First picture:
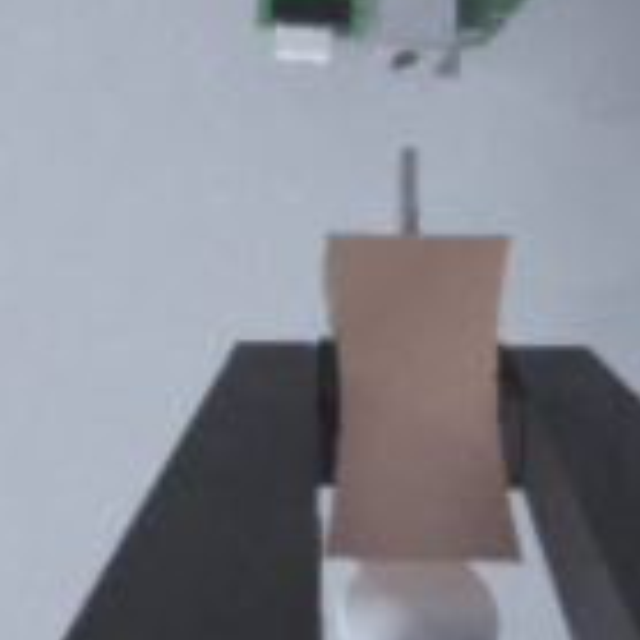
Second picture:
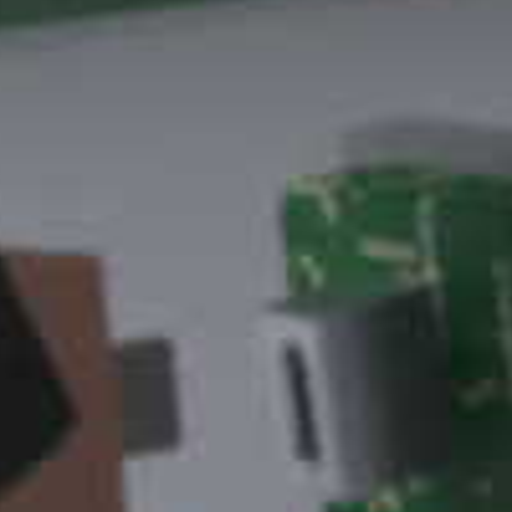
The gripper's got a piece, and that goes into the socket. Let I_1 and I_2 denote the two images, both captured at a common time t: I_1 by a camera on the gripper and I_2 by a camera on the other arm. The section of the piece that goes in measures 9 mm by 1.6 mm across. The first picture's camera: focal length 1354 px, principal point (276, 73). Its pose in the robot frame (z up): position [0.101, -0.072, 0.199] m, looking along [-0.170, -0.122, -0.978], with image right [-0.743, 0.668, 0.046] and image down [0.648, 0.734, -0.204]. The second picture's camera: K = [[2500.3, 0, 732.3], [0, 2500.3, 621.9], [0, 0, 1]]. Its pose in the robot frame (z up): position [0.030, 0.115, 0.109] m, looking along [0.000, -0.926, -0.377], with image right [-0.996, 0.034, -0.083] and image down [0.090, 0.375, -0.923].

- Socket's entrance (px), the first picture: (405, 62)
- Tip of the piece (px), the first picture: (406, 158)
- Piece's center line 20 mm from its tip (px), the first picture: (409, 345)
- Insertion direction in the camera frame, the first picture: [0.06, -0.98, 0.21]
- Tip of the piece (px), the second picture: (171, 392)
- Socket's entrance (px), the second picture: (299, 406)
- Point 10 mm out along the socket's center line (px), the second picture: (197, 441)
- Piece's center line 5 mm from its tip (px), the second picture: (118, 401)
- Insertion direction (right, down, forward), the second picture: [0.69, -0.33, 0.65]
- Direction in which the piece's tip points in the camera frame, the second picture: [0.66, -0.20, 0.72]
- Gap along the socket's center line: 1.2 cm
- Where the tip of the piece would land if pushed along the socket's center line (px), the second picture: (290, 354)
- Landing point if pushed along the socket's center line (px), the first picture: (411, 54)
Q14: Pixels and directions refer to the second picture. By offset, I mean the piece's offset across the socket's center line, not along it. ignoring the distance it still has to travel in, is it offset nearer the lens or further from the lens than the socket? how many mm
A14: nearer the lens, 1 mm
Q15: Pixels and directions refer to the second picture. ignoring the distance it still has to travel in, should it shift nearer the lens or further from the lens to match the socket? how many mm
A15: further from the lens, 1 mm
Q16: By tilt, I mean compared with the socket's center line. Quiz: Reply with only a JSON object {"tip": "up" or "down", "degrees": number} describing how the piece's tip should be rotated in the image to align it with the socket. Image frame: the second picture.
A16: {"tip": "up", "degrees": 7}
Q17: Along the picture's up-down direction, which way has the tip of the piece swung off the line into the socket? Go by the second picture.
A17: Downward
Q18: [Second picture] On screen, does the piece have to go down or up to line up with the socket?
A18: Down
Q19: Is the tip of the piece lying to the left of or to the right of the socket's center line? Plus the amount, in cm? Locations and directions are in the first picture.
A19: 0.1 cm right
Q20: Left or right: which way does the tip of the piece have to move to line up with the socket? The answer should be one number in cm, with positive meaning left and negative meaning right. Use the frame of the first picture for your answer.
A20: 0.1
